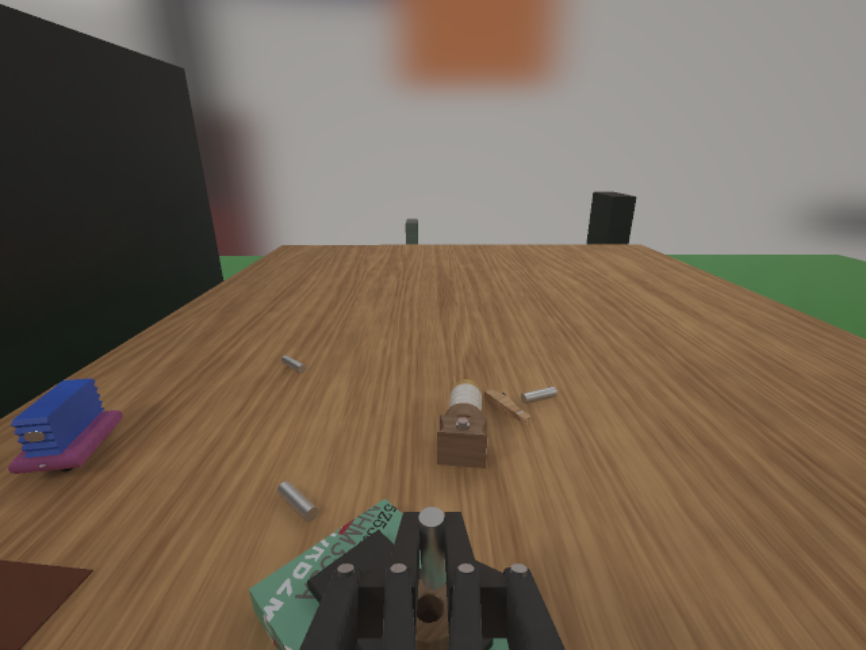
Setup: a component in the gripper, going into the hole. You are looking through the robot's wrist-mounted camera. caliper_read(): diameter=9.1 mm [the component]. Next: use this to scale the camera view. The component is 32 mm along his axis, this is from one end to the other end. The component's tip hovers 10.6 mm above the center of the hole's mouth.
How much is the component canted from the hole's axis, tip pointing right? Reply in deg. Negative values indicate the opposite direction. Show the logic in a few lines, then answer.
Tip at (433, 578)
30 mm back along its center line: (431, 520)
If it were straight, that would be at (433, 520)
The difference has a component of 2.2 px left
At about 2.77 px/mm, that's 2.2 / 2.77 = 0.8 mm
Its tail end leans asin(0.8 / 30) = 2° that way, so its tip points right
Answer: 2
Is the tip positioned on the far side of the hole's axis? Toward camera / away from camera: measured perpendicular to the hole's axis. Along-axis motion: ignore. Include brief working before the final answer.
Tip at (433, 578), hole at (429, 607)
Gap along the axis ≈ 10.6 mm
Pushed straight in, it lands at (433, 598)
Its miss has a component of 9.2 px to the far side
Scale that way ≈ 2.48 px/mm
Offset = 9.2 / 2.48 = 3.7 mm
Answer: yes
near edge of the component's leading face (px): (433, 590)
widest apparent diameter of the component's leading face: 24 px
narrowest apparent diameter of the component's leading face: 22 px
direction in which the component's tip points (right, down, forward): [0.03, 0.93, 0.37]
